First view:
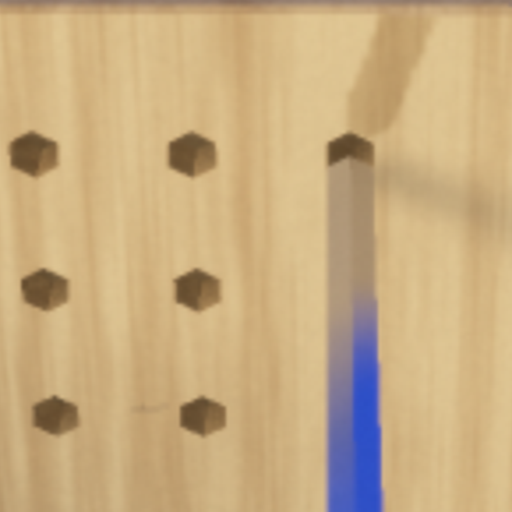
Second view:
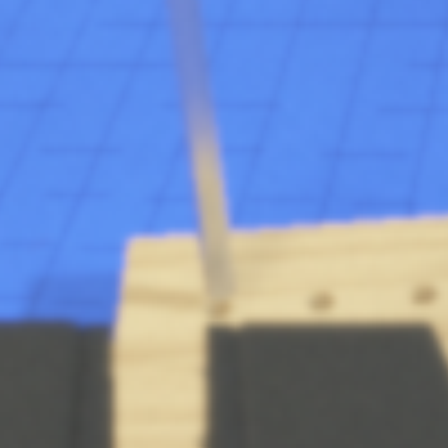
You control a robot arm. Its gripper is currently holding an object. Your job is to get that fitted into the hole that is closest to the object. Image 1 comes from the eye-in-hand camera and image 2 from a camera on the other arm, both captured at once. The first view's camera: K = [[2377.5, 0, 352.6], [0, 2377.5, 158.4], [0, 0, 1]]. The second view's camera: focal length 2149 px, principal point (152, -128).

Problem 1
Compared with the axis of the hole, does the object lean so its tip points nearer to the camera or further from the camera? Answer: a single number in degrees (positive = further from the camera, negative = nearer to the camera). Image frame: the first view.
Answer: -0.7
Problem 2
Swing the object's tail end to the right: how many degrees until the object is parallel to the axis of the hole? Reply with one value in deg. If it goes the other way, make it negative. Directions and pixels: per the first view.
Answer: -0.7
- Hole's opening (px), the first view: (350, 155)
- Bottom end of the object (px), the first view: (350, 176)
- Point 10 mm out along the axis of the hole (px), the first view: (349, 246)
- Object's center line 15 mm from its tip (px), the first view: (352, 323)
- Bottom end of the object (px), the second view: (221, 293)
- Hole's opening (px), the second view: (218, 308)
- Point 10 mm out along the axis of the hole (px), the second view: (206, 226)
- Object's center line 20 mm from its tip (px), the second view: (199, 124)
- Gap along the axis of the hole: 2 mm
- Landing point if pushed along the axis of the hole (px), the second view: (223, 307)
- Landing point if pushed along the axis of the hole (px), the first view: (350, 161)
